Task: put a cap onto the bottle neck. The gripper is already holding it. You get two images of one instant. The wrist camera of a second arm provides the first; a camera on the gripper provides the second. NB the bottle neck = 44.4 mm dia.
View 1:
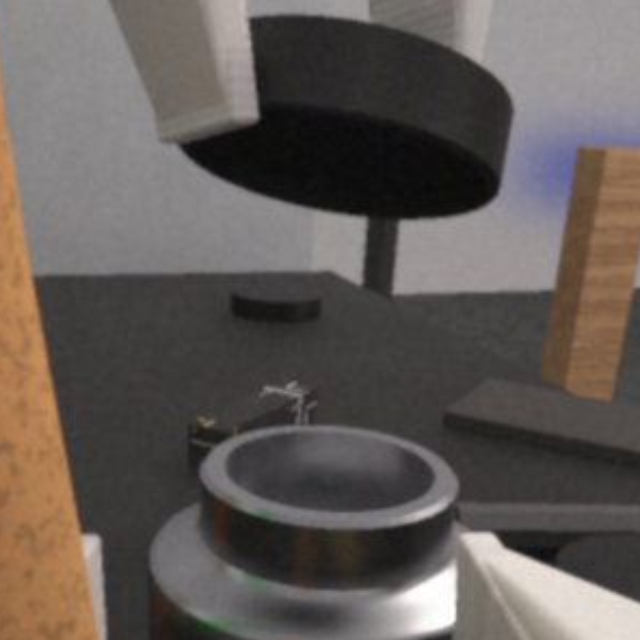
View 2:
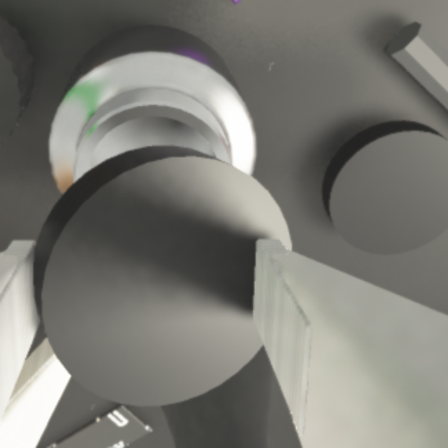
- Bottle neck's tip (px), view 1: x=329, y=467
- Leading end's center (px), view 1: x=335, y=171
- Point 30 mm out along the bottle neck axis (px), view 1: x=342, y=293
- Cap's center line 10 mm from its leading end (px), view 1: x=347, y=105
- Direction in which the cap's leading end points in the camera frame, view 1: [-0.17, 0.98, 0.06]
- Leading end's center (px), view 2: x=155, y=266
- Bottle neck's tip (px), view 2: x=153, y=179
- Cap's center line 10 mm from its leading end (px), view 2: x=173, y=285
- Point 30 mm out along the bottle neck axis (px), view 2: x=154, y=234
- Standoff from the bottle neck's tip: 48.0 mm
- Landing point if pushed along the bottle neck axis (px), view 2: x=153, y=169
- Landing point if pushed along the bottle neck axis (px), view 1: x=316, y=462

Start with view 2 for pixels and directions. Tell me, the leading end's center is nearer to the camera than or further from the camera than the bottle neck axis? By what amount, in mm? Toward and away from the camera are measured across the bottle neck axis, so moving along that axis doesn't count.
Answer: 3.0 mm nearer

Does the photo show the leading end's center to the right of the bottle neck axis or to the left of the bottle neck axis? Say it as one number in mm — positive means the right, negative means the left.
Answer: -0.1

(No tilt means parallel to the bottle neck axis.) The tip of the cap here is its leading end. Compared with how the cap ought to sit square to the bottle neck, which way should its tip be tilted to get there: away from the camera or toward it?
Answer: Toward it

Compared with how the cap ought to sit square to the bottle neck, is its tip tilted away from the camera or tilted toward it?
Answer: Away from the camera

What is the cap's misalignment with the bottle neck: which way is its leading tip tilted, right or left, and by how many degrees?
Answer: Left, 20 degrees

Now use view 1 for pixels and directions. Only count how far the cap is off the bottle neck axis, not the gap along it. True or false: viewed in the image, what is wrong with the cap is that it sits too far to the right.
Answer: False

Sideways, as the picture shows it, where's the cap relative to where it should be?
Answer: Too far left

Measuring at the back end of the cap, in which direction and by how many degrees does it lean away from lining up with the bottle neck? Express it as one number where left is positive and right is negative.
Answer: -6°

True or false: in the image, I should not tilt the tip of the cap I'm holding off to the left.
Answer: True

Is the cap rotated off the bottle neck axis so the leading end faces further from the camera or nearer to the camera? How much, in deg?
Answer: 21° nearer

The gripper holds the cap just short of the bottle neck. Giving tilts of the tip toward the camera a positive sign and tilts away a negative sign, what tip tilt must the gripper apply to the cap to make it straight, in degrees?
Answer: -21°
